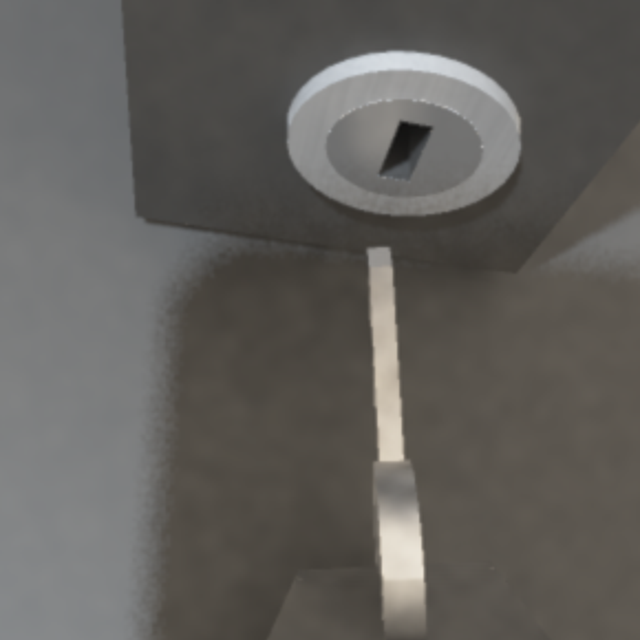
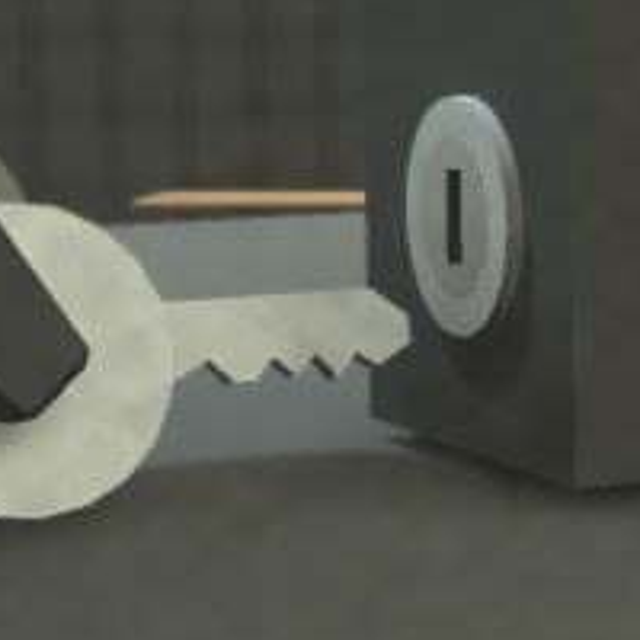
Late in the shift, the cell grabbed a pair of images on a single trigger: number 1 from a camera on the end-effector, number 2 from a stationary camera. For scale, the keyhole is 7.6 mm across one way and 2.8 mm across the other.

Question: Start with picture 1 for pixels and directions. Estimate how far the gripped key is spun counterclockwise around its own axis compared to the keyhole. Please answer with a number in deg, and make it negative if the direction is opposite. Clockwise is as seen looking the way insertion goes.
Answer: 12
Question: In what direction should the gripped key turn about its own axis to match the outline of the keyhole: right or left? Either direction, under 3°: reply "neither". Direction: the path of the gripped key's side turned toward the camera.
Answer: Right
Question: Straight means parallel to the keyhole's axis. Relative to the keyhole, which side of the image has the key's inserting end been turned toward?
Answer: Left
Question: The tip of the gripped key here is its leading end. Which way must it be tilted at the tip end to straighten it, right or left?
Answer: right
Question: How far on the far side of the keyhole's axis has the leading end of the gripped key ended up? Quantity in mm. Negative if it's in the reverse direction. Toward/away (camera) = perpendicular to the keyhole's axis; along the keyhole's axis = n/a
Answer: 8.3
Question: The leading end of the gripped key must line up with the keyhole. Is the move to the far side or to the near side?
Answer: Near side
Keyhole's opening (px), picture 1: [404, 152]
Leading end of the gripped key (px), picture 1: [378, 253]
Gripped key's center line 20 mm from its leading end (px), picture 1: [390, 469]
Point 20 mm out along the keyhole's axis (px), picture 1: [404, 385]
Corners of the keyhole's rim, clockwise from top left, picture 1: [399, 119], [434, 126], [409, 181], [377, 175]
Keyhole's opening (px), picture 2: [454, 217]
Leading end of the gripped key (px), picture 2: [403, 329]
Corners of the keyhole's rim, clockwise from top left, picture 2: [446, 168], [460, 169], [462, 266], [447, 263]
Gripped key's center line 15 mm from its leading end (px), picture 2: [224, 344]
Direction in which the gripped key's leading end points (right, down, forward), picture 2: [0.84, -0.07, 0.54]
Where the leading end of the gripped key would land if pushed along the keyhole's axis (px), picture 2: [455, 325]
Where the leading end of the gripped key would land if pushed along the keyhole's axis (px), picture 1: [378, 208]
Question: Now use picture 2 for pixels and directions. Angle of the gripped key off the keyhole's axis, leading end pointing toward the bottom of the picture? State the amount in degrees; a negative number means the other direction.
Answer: 0
